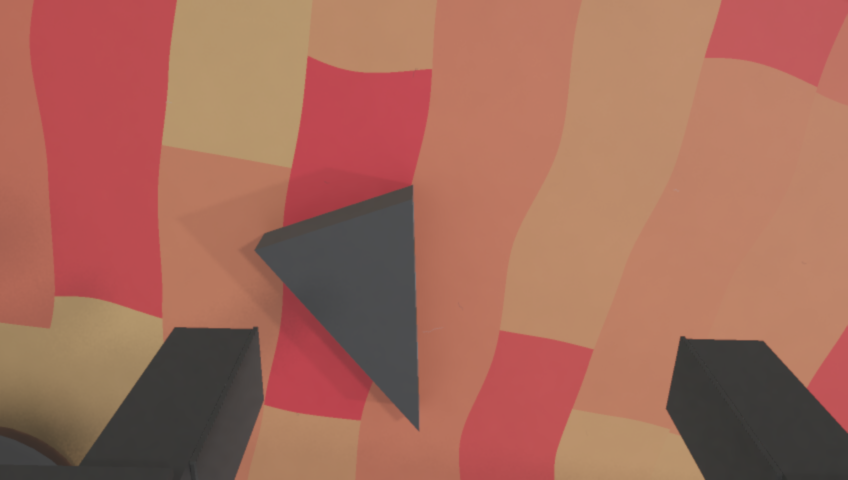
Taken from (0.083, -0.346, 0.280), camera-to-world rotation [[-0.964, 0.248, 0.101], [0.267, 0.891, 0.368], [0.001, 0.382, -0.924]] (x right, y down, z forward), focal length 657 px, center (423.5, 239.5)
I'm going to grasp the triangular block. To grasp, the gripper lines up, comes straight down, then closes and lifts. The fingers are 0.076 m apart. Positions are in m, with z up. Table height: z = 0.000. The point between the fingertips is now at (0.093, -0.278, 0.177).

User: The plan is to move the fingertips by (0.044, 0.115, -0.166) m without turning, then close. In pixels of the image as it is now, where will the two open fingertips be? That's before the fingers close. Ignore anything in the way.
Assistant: (337, 389) and (493, 392)

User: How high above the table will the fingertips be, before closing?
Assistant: 0.011 m

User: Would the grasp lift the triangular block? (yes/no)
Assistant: yes
